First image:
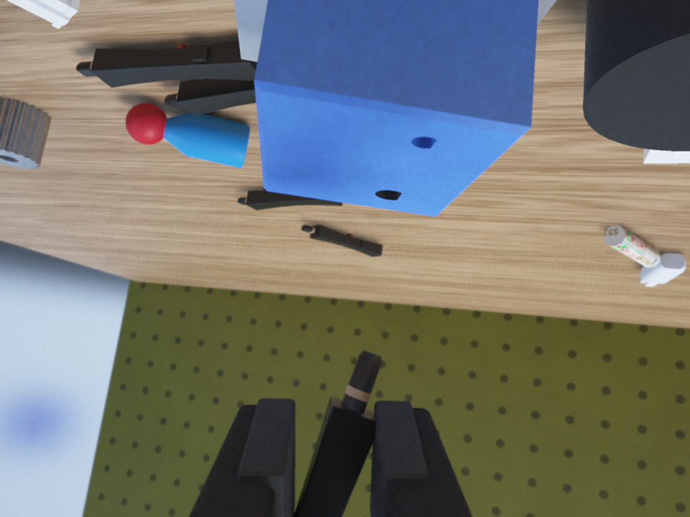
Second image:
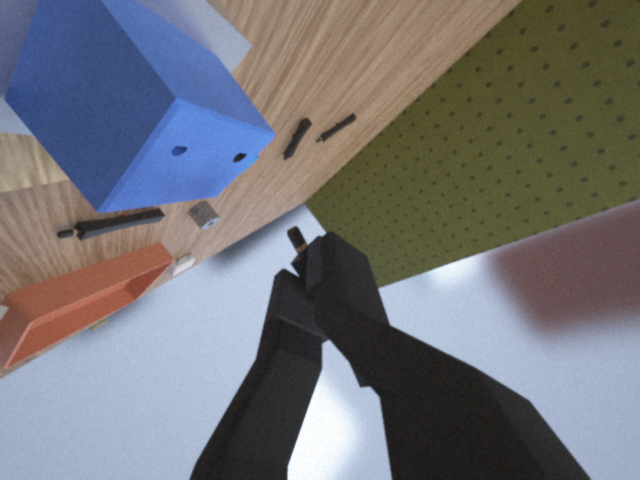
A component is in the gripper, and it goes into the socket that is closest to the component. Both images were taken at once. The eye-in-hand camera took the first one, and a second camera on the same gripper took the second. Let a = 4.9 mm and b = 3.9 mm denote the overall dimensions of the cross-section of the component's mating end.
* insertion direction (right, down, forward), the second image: [-0.60, -0.79, -0.06]
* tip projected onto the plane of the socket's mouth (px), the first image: x=392, y=192
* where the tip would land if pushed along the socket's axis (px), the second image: x=237, y=156
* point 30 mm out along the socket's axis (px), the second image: x=295, y=229
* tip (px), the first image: x=374, y=354
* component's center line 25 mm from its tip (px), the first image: x=322, y=498
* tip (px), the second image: x=291, y=228
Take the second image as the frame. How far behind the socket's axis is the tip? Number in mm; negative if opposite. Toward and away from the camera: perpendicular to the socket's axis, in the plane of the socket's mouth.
-1.6
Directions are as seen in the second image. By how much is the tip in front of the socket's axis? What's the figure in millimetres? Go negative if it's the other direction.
1.6
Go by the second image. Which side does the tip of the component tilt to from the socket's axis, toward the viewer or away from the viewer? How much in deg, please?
toward, 10.8°
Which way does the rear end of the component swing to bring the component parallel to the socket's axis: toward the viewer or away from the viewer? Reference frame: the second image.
toward
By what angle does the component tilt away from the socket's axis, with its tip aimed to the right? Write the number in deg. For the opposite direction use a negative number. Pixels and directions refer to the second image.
9.1
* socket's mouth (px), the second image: x=240, y=156
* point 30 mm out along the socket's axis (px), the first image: x=372, y=360
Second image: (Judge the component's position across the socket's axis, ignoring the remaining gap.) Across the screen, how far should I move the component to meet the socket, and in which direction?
0.8 mm to the right
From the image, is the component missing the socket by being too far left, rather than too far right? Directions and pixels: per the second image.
Yes
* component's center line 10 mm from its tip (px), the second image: x=305, y=254
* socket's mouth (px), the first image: x=390, y=195
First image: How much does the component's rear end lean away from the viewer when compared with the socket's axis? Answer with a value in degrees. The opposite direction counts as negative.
3.7
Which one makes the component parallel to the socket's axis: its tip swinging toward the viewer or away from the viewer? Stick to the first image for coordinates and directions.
away
